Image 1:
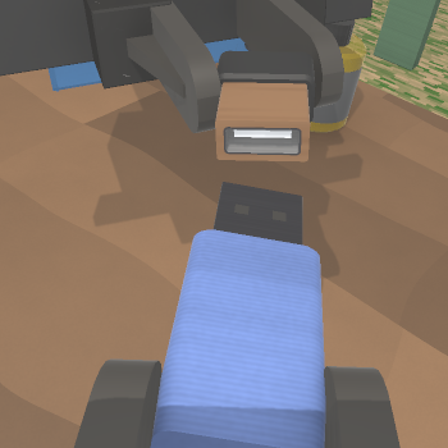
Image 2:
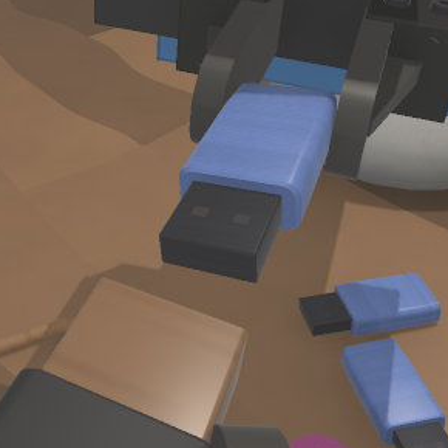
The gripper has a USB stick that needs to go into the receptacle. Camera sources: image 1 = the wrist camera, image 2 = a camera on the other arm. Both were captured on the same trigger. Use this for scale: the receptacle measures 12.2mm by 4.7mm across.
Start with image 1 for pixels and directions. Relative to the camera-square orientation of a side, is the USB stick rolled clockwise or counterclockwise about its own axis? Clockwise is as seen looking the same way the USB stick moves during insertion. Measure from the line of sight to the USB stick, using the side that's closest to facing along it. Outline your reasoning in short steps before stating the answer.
Across its tip, its midline runs from (220, 192) to (299, 206)
Square to the camera, that would run from (219, 195) to (300, 203)
So it's rolled about 6° clockwise
=> Clockwise

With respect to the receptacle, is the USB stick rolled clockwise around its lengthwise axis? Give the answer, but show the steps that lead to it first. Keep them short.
Across its tip, its midline runs from (220, 192) to (299, 206)
Matched to the receptacle, that would run from (219, 197) to (300, 200)
So it's rolled about 10° clockwise
=> Yes

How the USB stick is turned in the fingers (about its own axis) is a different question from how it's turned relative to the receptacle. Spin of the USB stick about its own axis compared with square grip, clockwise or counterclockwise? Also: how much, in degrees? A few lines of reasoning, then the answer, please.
Across its tip, its midline runs from (220, 192) to (299, 206)
Square in the fingers, that would run from (219, 196) to (300, 202)
So it's rolled about 8° clockwise
=> Clockwise, 8 degrees

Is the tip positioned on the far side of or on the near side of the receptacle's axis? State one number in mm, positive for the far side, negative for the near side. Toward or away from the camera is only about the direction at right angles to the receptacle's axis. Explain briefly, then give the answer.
Image 1: tip at (260, 199), receptacle at (262, 141)
Image 2: tip at (206, 259), receptacle at (168, 329)
Let g be the gap along the axis, d the offset away from image 1's camera, and s the offset to the right in image 1
s ≈ 0.1 mm
In image 1 it looks 8.6 mm out along the axis: 0.56 g + 0.83 d = 8.6
In image 2 it looks 9.1 mm out along the axis: 0.77 g - 0.61 d - 0.16 s = 9.1
Solving: g = 13.1 mm, d = 1.5 mm
=> 1.5

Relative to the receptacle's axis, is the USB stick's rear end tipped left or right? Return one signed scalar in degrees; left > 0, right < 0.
2

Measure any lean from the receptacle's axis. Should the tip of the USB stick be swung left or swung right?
It should be swung left.

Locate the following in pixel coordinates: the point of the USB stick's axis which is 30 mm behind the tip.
(243, 381)

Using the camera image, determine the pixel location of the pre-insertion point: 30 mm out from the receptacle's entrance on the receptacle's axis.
(255, 278)

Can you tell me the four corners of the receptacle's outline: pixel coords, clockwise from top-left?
(225, 128), (299, 130), (298, 153), (226, 152)

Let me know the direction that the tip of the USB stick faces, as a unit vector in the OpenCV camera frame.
[0.05, -0.52, 0.85]

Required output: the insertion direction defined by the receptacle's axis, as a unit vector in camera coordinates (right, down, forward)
[0.02, -0.54, 0.84]

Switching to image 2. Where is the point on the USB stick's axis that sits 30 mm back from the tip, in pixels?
(272, 131)

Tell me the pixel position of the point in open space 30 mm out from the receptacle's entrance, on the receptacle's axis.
(246, 171)

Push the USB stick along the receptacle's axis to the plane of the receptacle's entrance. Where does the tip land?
(166, 340)

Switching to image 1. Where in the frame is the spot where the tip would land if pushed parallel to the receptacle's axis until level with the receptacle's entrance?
(262, 149)
